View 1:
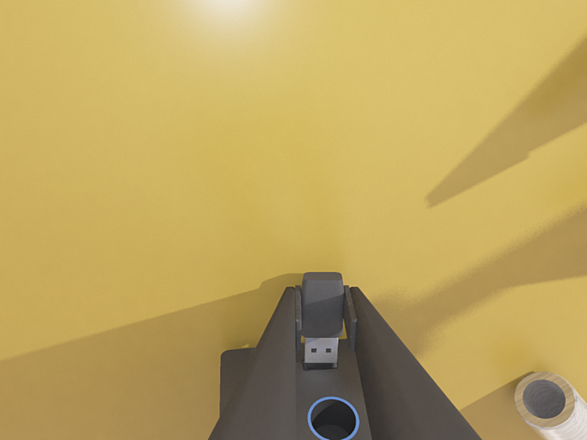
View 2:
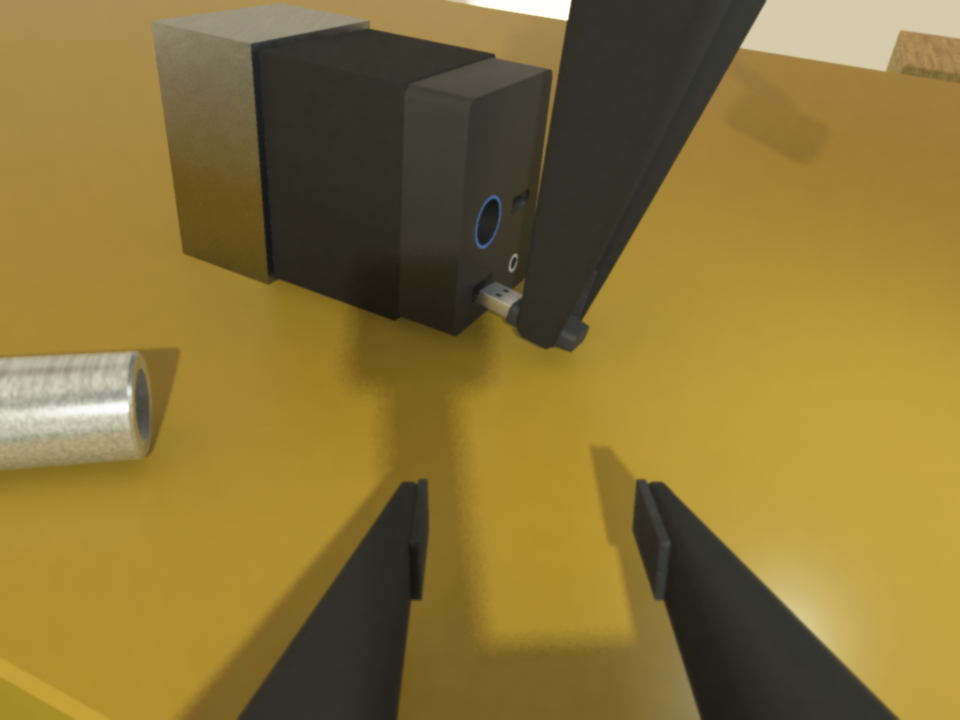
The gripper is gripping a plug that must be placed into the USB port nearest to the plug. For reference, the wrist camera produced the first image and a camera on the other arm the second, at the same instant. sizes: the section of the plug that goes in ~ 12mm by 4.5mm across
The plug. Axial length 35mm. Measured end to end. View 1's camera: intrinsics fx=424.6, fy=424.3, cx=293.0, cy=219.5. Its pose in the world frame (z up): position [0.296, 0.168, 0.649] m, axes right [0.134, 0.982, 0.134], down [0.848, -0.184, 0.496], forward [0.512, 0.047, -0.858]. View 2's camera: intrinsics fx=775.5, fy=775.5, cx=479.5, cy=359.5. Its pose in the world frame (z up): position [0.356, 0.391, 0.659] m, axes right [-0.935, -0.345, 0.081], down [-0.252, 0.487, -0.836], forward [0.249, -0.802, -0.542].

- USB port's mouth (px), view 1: (320, 363)
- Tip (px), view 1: (320, 359)
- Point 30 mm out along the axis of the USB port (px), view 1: (323, 302)
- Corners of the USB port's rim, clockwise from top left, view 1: (302, 360), (334, 357), (337, 367), (304, 370)
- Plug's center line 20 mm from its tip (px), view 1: (321, 313)
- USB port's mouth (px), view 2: (482, 287)
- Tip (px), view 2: (485, 291)
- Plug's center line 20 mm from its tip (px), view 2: (538, 318)
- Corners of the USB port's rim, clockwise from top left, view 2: (473, 287), (491, 273), (490, 286), (472, 301)
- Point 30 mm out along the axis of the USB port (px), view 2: (566, 314)
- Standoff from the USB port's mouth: 0.001 m
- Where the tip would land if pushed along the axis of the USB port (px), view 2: (481, 290)
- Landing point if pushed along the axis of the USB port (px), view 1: (320, 361)
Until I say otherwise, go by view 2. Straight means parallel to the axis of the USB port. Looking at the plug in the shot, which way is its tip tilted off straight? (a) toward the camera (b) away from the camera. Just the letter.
a
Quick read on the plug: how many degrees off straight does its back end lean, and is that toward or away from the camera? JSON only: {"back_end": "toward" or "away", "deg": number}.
{"back_end": "away", "deg": 4}
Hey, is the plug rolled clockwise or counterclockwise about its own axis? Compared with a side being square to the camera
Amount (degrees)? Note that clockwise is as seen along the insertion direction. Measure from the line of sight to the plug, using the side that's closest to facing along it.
25 degrees counterclockwise
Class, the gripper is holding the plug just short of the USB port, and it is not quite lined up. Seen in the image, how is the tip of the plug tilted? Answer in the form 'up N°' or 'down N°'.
up 8°
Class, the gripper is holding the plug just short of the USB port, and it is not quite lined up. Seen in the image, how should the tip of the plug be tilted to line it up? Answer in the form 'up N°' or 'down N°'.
down 8°
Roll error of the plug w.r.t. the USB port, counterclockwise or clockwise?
Clockwise
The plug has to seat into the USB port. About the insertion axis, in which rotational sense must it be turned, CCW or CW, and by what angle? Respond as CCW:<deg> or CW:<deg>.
CCW:8
